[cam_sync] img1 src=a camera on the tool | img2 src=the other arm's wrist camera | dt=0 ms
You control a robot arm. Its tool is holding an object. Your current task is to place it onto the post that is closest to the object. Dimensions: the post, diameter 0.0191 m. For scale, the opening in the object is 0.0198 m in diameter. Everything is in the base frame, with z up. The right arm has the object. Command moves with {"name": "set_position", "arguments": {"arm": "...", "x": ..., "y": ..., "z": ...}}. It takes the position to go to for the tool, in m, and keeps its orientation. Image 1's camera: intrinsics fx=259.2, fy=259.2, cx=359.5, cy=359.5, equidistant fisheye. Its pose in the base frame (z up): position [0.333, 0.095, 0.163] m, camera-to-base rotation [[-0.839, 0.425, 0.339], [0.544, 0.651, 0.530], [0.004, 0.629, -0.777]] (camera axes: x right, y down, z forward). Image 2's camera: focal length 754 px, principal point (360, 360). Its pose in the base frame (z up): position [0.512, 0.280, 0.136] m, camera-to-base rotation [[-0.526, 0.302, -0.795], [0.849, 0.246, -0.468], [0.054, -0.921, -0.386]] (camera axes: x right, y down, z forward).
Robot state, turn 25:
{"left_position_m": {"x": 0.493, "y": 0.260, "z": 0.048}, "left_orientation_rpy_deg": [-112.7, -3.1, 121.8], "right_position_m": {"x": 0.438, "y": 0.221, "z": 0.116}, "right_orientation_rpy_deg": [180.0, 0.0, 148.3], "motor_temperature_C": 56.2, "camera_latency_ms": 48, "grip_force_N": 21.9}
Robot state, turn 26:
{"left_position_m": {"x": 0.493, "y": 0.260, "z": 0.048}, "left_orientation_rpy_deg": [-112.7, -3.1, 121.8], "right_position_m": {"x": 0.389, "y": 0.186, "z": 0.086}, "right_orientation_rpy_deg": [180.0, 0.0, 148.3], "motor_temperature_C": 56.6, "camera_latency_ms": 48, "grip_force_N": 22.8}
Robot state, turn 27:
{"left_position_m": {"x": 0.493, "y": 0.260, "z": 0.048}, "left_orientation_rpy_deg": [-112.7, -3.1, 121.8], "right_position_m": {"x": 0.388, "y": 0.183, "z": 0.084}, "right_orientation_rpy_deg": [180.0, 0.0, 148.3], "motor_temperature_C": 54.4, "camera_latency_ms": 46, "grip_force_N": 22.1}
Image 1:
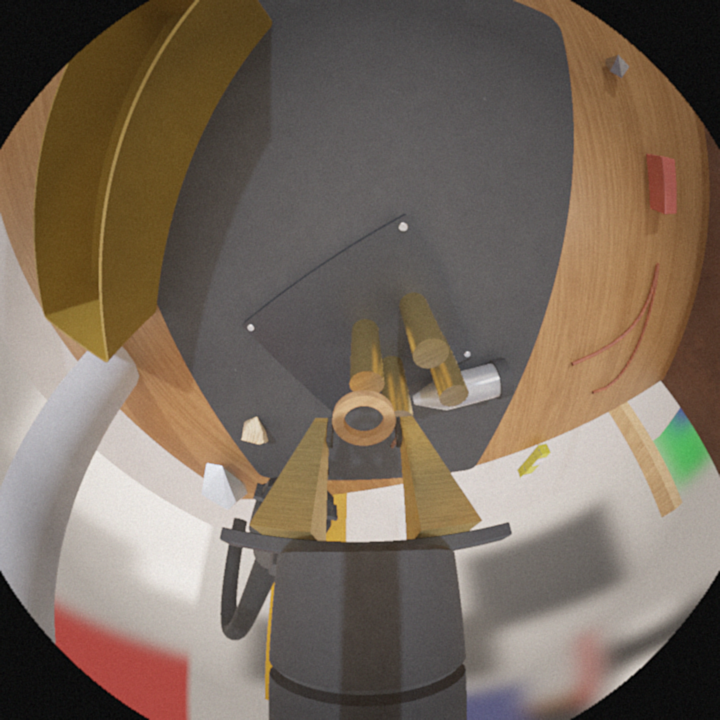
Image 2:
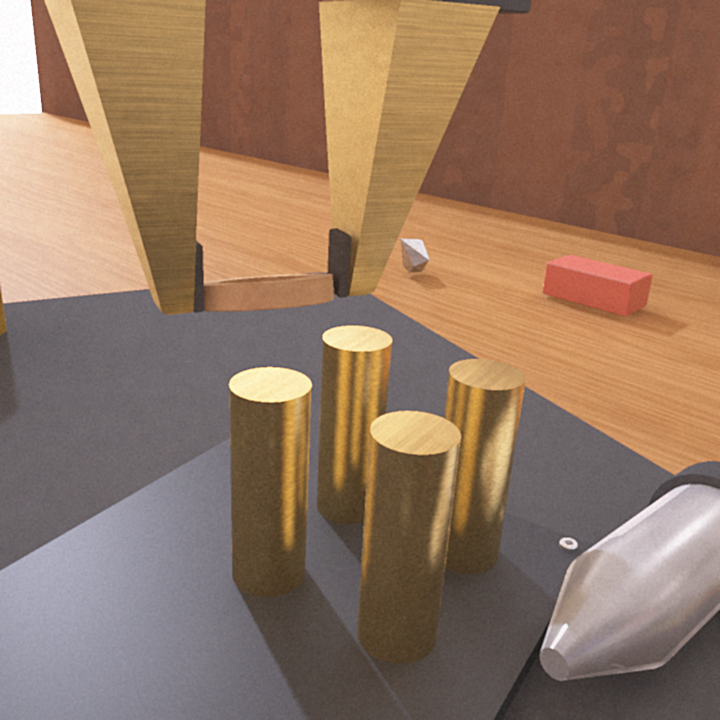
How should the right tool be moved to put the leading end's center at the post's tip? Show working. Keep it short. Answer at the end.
Now at {"x": 0.388, "y": 0.183, "z": 0.084}
Move by {"x": -0.003, "y": -0.001, "z": -0.021}
x: 0.388 - 0.003 = 0.385
y: 0.183 - 0.001 = 0.182
z: 0.084 - 0.021 = 0.063
Answer: {"name": "set_position", "arguments": {"arm": "right", "x": 0.385, "y": 0.182, "z": 0.063}}

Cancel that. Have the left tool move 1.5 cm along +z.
{"name": "set_position", "arguments": {"arm": "left", "x": 0.493, "y": 0.260, "z": 0.063}}

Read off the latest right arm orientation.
[180.0, 0.0, 148.3]
